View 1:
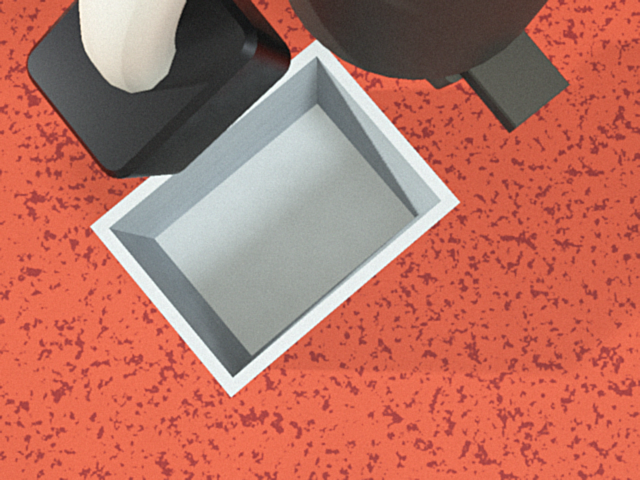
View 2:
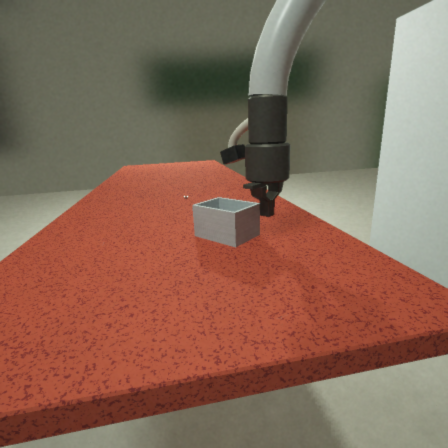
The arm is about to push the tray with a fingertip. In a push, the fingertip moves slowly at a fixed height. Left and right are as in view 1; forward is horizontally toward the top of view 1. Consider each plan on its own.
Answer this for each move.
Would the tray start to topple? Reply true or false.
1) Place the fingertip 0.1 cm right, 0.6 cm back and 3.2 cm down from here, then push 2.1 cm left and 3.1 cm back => false
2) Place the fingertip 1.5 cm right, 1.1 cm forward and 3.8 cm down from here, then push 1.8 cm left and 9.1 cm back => false
